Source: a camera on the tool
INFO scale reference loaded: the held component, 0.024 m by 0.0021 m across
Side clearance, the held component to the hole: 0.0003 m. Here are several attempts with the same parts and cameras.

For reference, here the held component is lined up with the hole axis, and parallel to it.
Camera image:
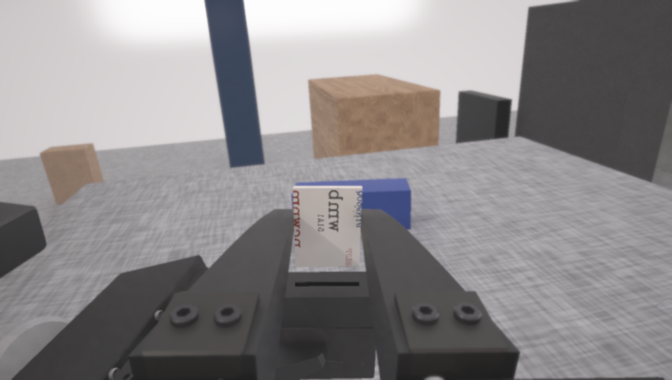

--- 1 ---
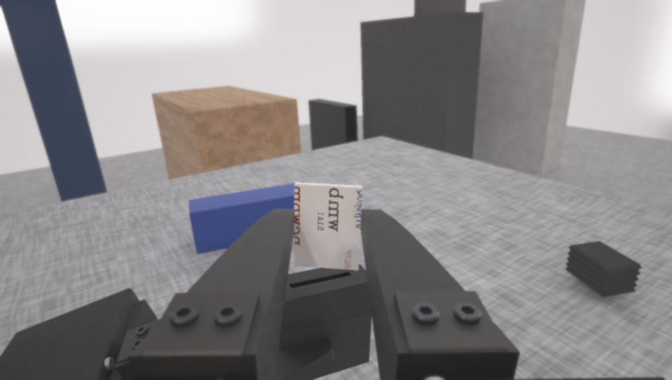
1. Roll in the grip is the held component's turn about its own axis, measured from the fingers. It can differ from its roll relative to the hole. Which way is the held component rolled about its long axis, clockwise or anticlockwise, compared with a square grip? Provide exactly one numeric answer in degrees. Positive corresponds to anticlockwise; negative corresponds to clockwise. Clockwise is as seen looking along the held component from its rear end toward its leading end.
-7
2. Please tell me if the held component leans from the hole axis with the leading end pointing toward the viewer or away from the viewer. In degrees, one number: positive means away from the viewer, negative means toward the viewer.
-3
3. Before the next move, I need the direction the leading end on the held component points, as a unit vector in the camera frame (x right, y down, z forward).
[-0.03, 0.96, 0.27]
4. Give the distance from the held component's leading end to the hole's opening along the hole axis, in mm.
8 mm
